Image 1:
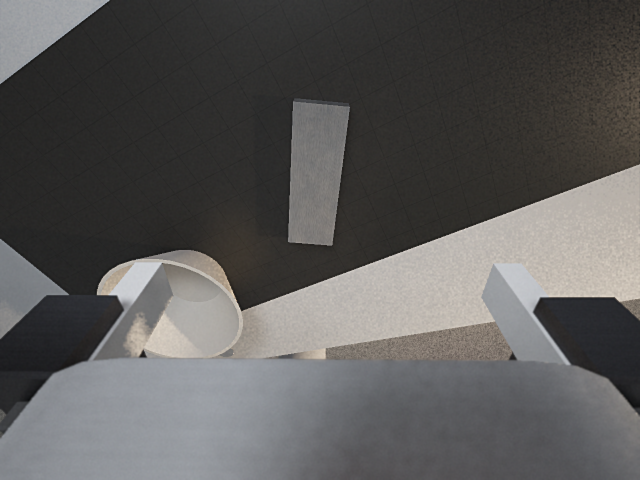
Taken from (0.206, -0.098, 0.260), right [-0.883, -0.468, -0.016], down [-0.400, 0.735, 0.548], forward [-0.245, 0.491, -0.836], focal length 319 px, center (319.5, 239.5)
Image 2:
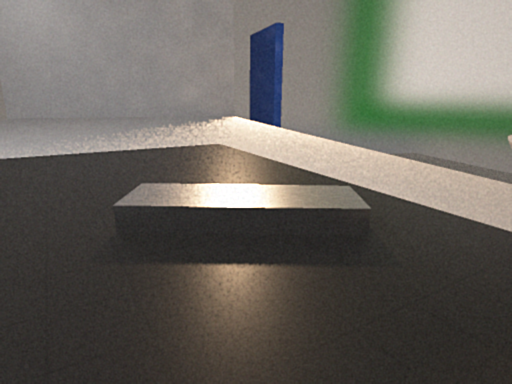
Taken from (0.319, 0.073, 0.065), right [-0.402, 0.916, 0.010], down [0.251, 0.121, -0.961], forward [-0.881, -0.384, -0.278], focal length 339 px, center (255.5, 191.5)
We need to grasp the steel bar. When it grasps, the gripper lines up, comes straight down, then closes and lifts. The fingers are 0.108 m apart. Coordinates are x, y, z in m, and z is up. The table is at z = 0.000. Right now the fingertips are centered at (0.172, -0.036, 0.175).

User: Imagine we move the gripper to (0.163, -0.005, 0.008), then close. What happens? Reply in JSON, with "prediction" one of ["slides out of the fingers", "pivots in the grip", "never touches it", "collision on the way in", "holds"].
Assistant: {"prediction": "holds"}
